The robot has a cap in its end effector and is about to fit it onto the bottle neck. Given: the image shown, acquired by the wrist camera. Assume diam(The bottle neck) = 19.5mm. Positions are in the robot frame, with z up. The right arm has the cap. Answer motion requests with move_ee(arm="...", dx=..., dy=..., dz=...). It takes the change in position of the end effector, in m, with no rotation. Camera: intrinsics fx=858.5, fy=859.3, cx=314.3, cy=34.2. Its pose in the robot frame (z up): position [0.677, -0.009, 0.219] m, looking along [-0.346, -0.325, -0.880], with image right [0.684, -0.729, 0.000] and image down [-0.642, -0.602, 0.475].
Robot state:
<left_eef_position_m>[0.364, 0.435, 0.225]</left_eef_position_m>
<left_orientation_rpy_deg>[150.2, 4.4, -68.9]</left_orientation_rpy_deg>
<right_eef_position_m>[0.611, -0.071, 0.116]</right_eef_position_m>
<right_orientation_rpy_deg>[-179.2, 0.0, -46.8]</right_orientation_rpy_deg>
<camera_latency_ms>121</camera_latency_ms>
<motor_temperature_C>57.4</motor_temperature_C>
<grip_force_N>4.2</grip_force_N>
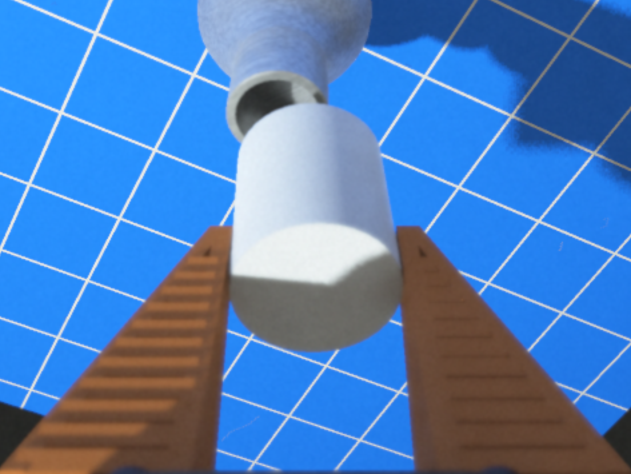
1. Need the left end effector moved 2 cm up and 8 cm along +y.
move_ee(arm="left", dx=0.000, dy=0.080, dz=0.020)

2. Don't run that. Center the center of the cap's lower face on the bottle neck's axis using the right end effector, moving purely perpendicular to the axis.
move_ee(arm="right", dx=-0.004, dy=0.005, dz=0.000)
